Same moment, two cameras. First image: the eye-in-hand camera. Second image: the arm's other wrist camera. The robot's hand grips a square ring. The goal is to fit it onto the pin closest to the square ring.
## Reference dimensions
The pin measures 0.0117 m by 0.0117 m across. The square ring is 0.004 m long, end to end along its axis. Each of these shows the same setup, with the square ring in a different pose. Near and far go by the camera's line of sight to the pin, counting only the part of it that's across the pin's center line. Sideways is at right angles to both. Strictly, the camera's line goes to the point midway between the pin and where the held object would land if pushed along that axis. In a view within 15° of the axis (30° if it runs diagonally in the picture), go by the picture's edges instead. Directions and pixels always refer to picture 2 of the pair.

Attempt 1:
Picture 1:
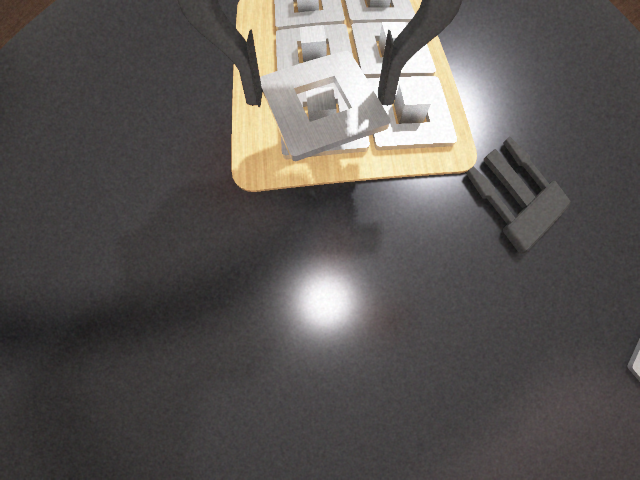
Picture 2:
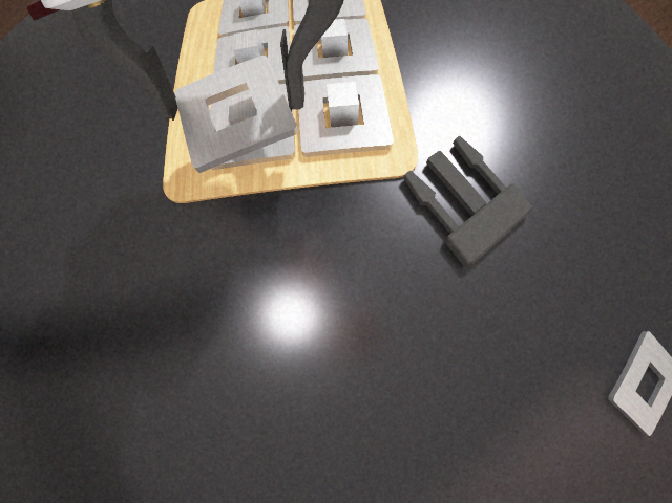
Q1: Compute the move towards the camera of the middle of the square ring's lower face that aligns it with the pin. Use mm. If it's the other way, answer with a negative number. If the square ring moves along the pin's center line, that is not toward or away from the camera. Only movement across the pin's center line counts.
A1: -10.3
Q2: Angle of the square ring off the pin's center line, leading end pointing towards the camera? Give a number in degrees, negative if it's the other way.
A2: -1
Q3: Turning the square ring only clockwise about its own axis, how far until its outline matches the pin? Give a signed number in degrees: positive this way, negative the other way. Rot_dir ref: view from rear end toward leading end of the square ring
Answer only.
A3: +17
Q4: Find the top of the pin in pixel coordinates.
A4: (242, 106)

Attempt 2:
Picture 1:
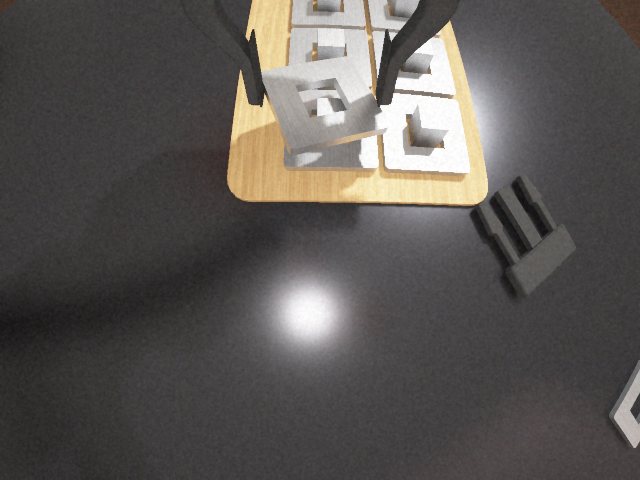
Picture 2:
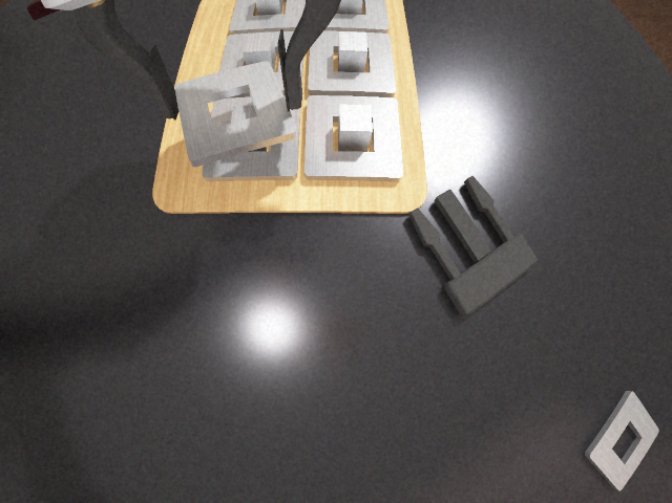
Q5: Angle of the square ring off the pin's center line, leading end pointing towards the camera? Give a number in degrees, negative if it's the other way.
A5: +3
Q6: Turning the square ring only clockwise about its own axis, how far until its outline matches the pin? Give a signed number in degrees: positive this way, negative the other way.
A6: +21
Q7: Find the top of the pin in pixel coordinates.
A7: (246, 118)

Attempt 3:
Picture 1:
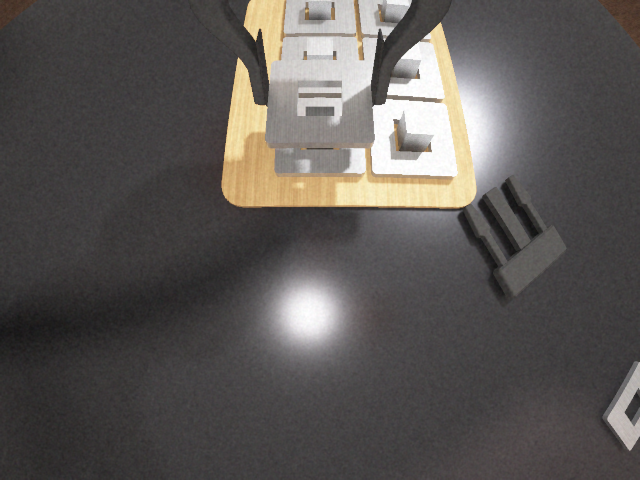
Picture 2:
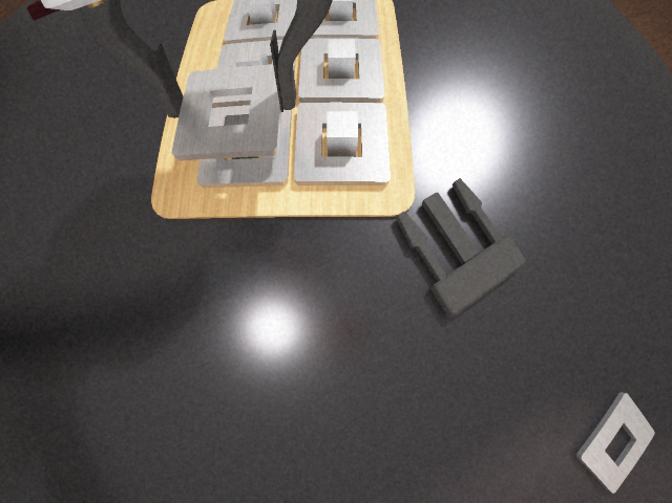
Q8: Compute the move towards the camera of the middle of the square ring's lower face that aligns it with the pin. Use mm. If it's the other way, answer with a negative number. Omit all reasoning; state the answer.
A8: 0.0
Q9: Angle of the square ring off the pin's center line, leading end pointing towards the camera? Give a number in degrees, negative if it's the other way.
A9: 0
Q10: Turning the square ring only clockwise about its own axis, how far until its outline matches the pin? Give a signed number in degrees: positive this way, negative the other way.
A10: 0
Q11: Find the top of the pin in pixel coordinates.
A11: (237, 127)

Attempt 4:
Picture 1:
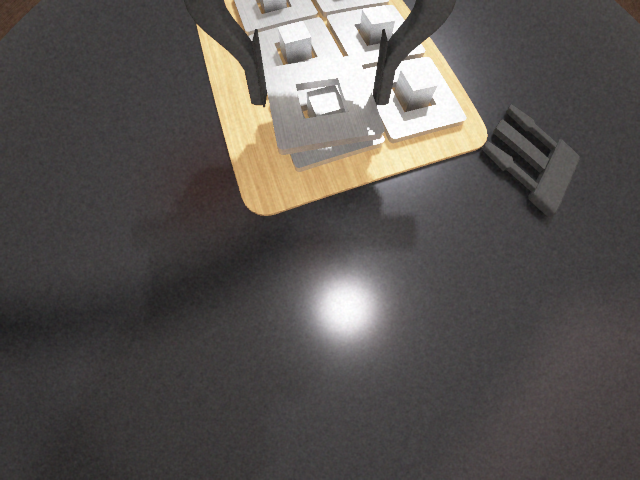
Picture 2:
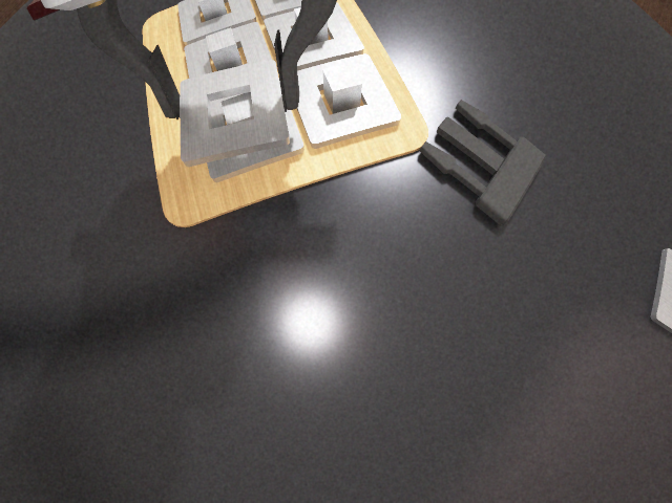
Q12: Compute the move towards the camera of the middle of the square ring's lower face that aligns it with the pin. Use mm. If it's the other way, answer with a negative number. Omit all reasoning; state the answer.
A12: -1.9
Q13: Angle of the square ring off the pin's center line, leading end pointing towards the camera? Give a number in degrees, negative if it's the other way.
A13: +1
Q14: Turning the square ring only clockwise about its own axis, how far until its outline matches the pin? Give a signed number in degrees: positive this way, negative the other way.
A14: -7
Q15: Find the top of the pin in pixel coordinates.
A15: (238, 107)
